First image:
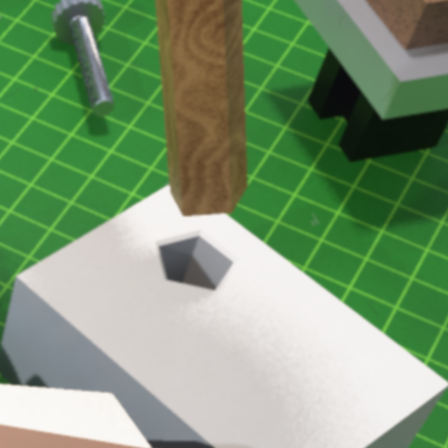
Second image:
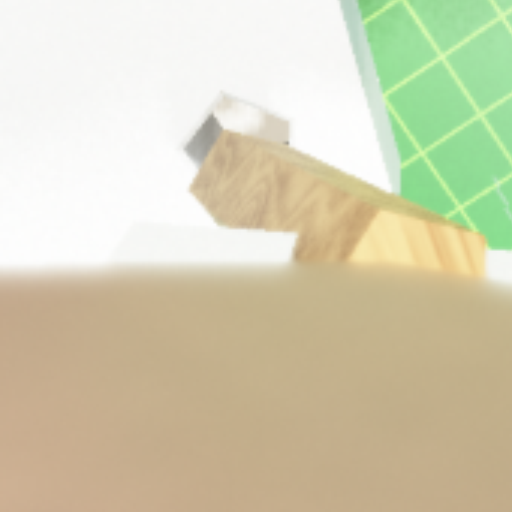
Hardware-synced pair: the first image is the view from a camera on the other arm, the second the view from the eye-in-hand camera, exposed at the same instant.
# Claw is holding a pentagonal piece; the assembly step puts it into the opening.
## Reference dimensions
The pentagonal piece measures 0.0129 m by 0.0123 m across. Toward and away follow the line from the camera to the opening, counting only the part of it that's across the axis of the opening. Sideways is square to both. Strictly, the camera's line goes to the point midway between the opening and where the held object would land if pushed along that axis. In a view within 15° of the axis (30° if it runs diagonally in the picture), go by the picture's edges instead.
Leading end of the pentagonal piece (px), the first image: (208, 196)
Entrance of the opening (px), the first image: (195, 259)
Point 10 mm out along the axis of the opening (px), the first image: (210, 219)
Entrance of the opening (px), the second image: (241, 154)
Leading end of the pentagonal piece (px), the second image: (246, 184)
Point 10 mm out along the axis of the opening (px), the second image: (232, 178)
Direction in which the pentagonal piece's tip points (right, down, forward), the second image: [-0.26, -0.23, 0.94]
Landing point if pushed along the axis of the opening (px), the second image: (257, 151)
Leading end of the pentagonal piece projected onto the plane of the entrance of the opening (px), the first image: (187, 252)
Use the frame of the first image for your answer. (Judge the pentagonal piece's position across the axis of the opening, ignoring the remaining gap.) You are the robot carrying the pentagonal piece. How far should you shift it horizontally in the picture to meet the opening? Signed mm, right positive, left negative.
+1.8 mm
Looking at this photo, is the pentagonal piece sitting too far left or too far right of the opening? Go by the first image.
It's sitting too far left.
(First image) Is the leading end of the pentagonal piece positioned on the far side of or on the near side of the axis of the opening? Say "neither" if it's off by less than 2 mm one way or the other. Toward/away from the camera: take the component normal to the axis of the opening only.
neither
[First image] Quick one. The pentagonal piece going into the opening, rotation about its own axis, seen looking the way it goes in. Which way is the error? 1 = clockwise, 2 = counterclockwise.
2
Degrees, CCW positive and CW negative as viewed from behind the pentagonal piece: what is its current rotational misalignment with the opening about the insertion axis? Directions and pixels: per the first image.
4°
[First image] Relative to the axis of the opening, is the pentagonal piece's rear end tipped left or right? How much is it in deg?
19° left
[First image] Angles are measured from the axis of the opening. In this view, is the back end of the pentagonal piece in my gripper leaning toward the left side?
Yes
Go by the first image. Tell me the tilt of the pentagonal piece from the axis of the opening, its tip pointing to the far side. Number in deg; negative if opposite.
-4
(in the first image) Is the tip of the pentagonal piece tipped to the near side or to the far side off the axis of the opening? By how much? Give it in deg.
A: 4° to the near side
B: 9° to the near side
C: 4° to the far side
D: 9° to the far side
A
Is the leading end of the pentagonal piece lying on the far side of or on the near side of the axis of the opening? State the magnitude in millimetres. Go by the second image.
1.1 mm to the near side
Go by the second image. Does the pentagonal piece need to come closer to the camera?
No.
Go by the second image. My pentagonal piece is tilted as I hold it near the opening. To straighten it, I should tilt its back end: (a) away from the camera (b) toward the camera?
a
